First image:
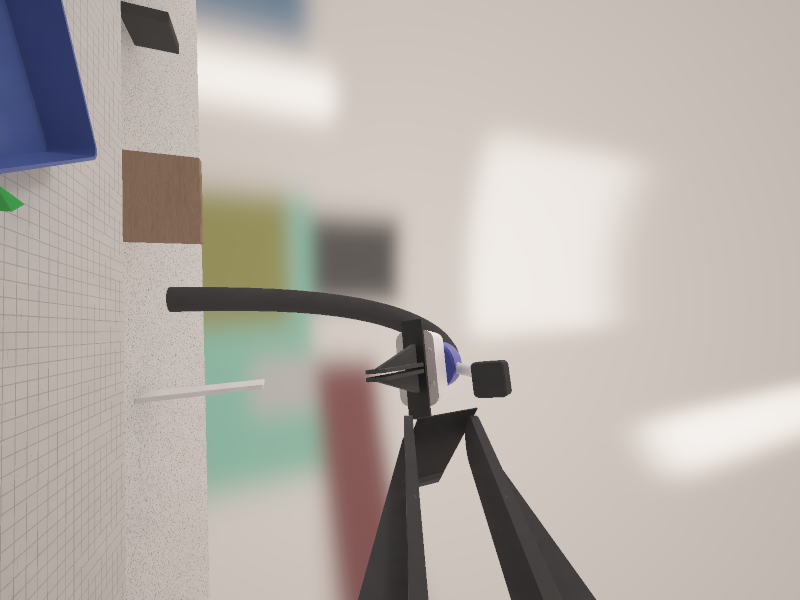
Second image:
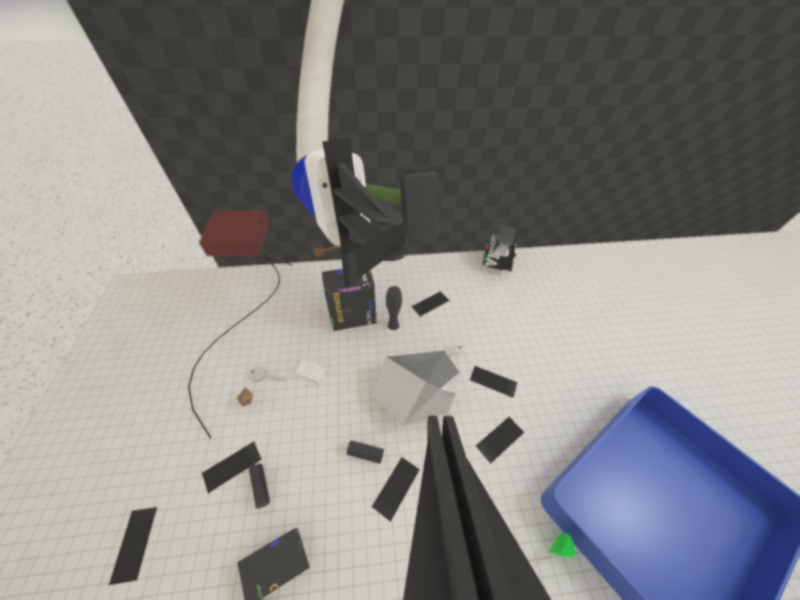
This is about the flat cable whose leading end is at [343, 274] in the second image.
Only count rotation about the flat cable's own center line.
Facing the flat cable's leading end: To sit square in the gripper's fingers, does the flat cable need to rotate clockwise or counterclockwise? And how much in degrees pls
18 deg counterclockwise
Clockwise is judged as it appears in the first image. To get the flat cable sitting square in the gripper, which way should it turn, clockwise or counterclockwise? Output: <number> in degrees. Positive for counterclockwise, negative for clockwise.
-18
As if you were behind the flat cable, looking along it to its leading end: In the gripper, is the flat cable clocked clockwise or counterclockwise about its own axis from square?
counterclockwise
